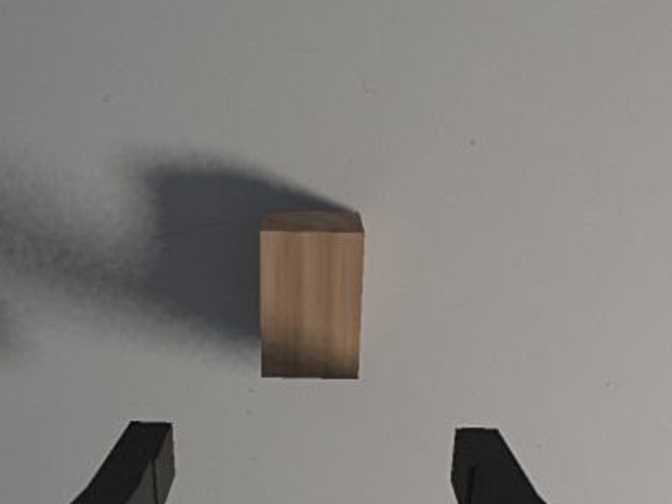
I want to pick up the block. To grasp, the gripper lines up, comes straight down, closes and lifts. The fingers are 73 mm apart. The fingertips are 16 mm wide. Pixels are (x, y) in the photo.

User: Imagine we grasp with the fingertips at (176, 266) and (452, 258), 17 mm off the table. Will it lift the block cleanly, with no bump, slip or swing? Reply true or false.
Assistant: true
